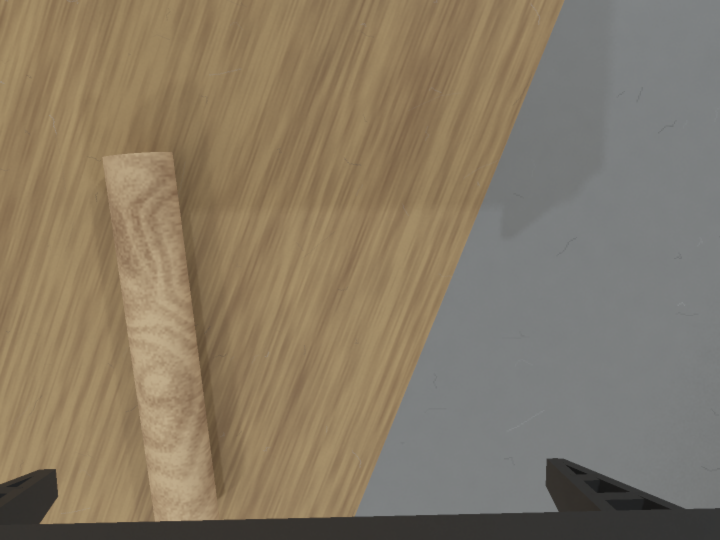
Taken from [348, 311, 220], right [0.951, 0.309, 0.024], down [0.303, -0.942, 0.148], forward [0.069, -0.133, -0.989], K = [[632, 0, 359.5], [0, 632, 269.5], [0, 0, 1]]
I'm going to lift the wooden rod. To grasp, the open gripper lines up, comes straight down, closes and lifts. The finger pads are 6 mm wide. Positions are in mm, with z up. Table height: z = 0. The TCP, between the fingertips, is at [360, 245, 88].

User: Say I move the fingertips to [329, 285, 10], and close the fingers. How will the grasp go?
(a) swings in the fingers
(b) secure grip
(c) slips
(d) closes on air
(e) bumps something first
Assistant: b
